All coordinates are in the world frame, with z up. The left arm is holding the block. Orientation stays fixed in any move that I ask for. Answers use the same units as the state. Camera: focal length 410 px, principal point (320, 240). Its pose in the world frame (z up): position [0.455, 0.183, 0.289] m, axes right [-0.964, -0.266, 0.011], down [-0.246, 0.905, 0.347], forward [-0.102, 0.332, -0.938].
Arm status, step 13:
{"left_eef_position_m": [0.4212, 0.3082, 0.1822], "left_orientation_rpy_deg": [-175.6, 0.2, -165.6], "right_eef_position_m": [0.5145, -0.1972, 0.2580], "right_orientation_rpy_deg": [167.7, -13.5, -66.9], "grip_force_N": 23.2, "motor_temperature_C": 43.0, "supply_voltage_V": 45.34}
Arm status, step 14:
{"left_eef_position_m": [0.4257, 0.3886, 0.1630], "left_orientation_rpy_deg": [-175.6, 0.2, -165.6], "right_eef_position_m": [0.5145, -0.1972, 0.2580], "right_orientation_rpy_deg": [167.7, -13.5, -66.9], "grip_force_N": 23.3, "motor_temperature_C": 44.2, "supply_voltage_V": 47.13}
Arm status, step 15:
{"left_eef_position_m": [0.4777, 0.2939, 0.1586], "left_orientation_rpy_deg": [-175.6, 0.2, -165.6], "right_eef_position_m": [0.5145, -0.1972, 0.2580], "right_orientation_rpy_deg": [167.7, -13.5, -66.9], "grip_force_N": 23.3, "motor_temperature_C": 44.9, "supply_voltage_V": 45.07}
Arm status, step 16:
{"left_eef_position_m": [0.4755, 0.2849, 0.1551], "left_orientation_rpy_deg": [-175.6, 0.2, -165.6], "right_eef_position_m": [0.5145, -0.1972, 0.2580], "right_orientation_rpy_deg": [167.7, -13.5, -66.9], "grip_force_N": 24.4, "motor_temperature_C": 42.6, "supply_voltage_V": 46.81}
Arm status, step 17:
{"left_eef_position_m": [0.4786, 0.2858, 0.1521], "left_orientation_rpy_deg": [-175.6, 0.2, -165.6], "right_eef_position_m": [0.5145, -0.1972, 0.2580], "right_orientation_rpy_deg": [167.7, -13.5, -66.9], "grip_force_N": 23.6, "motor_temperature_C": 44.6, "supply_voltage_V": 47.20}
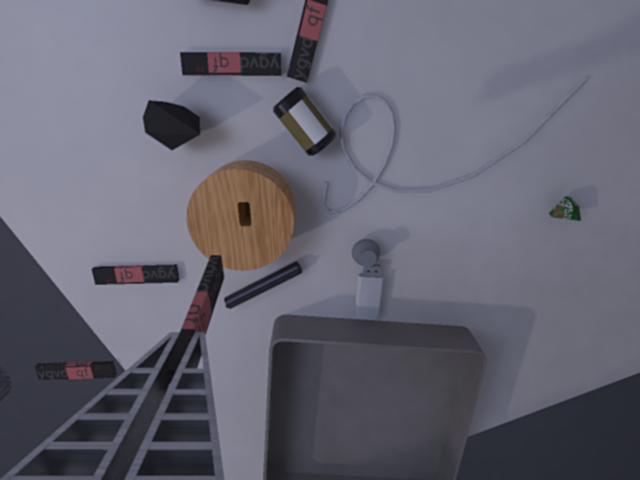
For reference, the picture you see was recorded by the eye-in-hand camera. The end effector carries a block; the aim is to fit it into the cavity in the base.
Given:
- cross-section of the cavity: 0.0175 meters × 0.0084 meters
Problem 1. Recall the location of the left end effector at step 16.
[0.4755, 0.2849, 0.1551]

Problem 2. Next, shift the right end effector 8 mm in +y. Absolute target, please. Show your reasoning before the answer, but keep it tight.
Now at [0.5145, -0.1972, 0.2580]
Move by [0.0000, 0.0080, 0.0000]
x: 0.5145 + 0.0000 = 0.5145
y: -0.1972 + 0.0080 = -0.1892
z: 0.2580 + 0.0000 = 0.2580
So: [0.5145, -0.1892, 0.2580]

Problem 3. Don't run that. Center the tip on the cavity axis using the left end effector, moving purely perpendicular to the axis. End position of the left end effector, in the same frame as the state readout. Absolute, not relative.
[0.4791, 0.2839, 0.1521]
